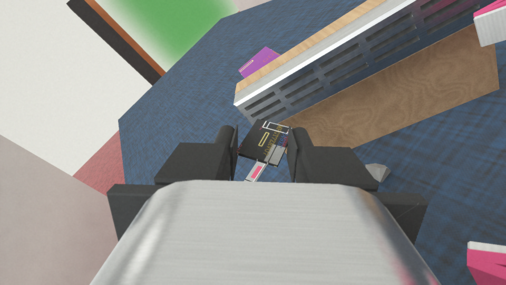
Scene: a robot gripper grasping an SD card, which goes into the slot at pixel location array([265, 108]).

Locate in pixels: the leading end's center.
(275, 124)
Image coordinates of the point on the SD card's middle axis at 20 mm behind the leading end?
(264, 145)
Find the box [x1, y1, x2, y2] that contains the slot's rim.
[250, 99, 281, 118]
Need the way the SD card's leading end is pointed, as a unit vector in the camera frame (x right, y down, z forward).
[0.38, -0.63, 0.67]
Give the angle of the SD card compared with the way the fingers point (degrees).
28.5
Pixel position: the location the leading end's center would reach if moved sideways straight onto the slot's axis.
(264, 135)
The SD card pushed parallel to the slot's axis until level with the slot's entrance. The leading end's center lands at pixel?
(274, 98)
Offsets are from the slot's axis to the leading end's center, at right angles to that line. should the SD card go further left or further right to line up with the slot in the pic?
further left
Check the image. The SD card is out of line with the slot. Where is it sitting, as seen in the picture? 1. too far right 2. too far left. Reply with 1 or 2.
1
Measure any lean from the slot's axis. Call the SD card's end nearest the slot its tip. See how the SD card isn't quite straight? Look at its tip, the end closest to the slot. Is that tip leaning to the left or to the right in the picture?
Right
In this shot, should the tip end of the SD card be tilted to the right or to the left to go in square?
It should be tilted to the left.
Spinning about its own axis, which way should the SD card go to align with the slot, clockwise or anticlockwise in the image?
It should go anticlockwise.
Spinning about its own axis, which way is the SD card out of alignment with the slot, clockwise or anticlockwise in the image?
It's out clockwise.
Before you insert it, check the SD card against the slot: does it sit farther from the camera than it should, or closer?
Closer
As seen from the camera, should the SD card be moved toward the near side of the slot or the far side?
far
